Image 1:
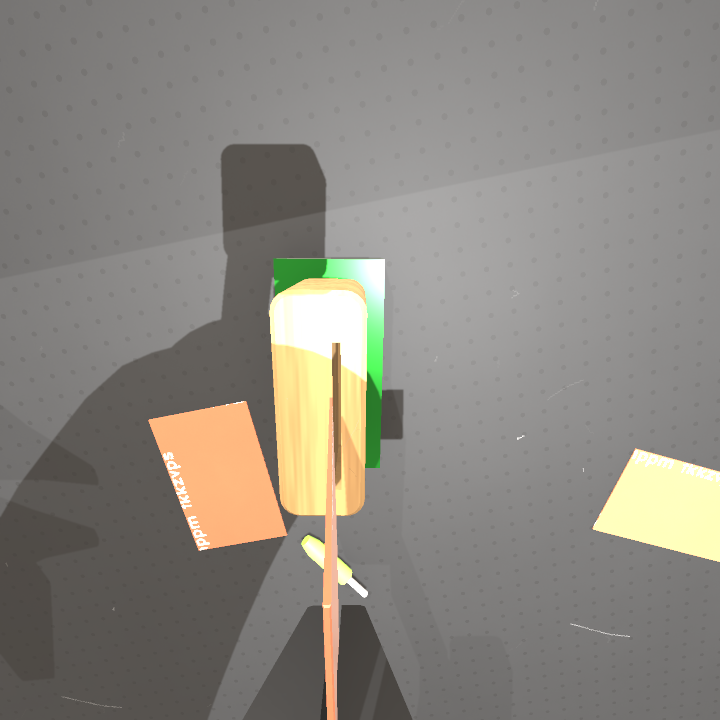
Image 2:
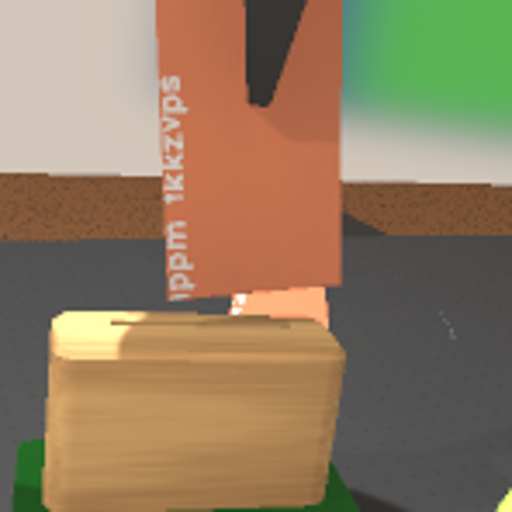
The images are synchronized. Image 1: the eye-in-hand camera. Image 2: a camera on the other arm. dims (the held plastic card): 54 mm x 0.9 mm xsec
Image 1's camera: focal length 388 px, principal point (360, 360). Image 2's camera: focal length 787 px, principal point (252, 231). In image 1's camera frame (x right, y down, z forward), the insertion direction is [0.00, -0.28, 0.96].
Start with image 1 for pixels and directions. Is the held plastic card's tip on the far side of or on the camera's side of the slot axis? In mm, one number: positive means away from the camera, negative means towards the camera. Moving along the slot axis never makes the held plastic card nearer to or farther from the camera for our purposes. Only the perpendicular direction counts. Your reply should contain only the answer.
15.0
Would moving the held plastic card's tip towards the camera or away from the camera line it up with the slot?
Towards
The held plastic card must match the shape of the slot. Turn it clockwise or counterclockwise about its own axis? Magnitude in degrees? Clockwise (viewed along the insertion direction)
1° clockwise
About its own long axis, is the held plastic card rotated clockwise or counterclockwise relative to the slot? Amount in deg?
1° counterclockwise
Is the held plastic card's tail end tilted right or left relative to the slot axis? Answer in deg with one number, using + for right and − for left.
3
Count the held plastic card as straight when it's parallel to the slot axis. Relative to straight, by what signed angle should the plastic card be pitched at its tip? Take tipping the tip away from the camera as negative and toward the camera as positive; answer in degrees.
+7°
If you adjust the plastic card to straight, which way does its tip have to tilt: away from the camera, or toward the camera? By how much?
Toward the camera, 7 degrees
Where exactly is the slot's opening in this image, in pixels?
(336, 420)
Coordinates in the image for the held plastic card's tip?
(333, 475)
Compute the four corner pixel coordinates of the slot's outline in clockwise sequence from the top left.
(331, 342), (340, 342), (341, 489), (333, 489)
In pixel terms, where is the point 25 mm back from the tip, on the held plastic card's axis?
(333, 517)
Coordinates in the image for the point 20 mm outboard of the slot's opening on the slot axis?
(333, 448)
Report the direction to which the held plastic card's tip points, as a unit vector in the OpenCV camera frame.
[-0.07, -0.16, 0.98]
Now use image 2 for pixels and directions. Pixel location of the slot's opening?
(204, 324)
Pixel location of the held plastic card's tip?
(256, 292)
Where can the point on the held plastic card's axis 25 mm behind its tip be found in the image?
(254, 212)
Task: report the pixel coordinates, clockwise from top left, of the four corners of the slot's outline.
(110, 320), (290, 324), (293, 328), (111, 324)
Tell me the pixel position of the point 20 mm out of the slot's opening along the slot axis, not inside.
(210, 262)
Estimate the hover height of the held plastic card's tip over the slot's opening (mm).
11.0
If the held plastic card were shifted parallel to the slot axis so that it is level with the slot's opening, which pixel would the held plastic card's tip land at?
(252, 326)
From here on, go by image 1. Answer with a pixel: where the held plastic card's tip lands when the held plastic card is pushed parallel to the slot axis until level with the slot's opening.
(335, 458)
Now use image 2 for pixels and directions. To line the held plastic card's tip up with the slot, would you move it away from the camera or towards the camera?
Towards
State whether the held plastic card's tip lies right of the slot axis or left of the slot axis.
Right
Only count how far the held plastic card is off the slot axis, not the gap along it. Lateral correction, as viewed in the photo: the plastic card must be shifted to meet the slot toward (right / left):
Left
